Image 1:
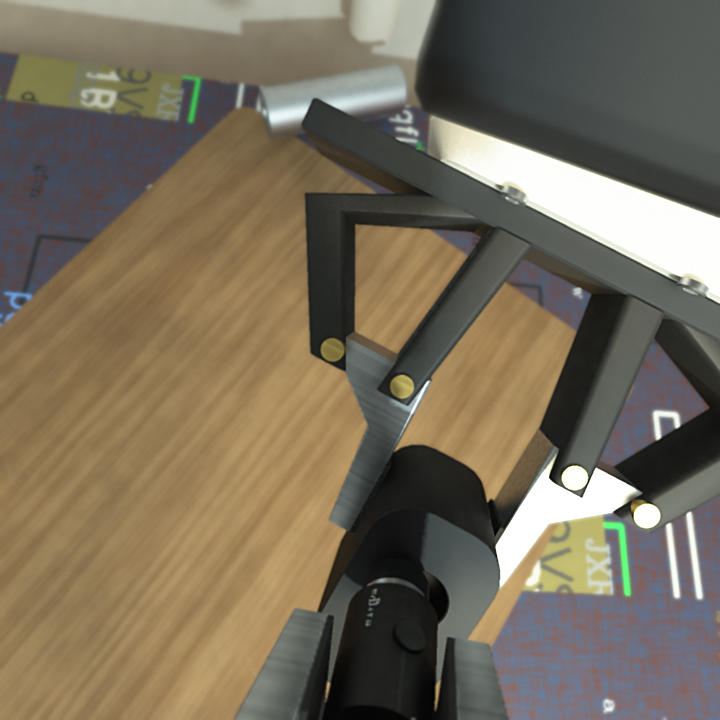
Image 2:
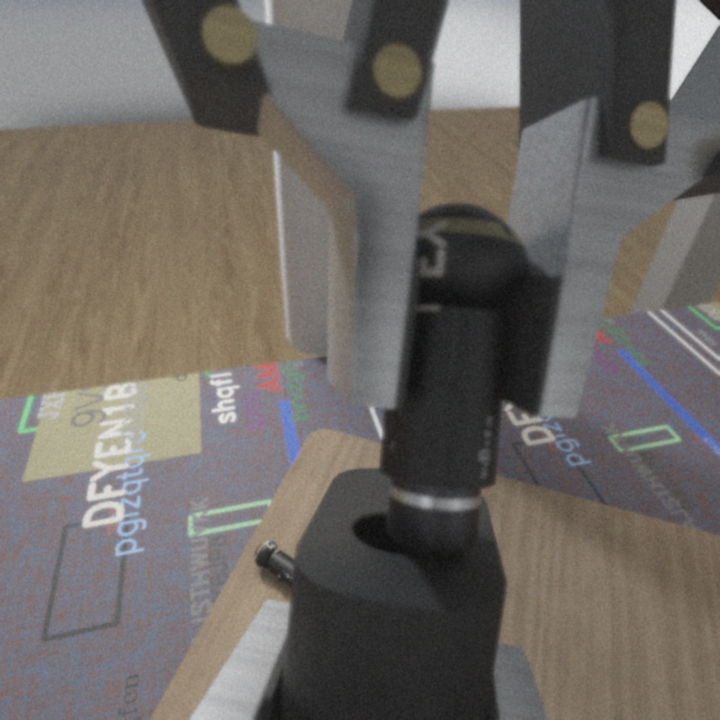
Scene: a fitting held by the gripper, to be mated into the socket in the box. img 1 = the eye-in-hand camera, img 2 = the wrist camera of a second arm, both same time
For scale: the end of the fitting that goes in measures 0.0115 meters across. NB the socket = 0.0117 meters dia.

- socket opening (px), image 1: [414, 600]
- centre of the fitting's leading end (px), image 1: [396, 583]
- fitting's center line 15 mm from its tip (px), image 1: [387, 656]
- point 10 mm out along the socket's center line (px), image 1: [411, 640]
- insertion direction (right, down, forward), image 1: [0.14, -0.20, 0.97]
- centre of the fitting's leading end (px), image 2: [431, 536]
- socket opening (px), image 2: [396, 531]
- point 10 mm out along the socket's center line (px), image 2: [405, 458]
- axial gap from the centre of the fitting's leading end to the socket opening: 1 mm
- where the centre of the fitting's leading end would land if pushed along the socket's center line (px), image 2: [430, 543]
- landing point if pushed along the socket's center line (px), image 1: [397, 580]

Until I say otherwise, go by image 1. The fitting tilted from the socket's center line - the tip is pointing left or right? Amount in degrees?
0.6° right

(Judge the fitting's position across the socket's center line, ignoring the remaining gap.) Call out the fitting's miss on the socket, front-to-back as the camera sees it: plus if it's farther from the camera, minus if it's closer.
-3 mm

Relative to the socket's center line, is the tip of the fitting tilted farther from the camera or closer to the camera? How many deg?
8.0° closer

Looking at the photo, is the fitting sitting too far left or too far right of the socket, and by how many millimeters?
Too far left, 3 mm

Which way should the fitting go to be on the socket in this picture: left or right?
right

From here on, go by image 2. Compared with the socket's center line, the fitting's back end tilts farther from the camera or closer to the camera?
farther

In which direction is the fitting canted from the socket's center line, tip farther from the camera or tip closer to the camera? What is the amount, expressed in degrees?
7.5° closer
